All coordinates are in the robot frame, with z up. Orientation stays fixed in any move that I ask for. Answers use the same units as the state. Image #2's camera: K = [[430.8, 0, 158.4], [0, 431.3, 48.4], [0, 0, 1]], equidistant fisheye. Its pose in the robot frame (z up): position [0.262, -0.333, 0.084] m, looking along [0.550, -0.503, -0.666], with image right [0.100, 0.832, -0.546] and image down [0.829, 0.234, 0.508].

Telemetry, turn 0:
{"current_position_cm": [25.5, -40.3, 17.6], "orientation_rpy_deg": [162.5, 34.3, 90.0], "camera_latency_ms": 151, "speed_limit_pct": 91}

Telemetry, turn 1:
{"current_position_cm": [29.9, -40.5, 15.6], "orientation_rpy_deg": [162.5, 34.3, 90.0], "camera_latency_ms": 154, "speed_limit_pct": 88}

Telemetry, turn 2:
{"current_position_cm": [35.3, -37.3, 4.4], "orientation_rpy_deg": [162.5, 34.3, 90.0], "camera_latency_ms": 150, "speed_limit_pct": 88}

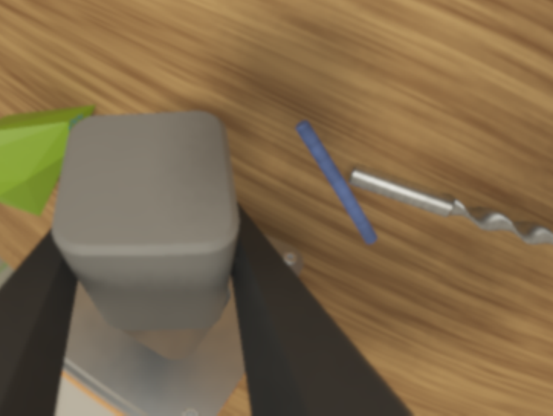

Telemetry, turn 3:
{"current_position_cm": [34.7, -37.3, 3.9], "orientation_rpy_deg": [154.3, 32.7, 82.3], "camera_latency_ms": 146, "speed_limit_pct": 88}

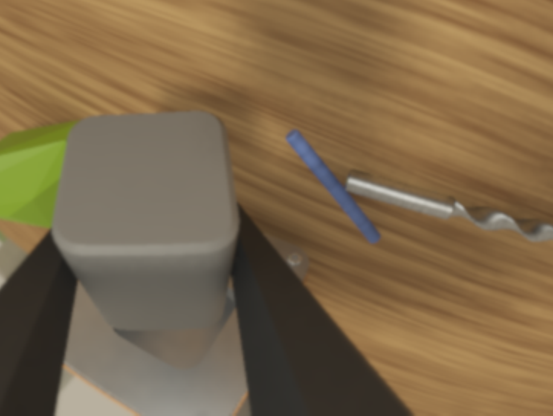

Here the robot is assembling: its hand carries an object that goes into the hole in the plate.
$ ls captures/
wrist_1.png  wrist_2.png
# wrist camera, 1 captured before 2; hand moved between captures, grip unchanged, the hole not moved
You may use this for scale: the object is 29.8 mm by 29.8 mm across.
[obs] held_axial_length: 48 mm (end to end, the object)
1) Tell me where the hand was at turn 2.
[35.3, -37.3, 4.4]
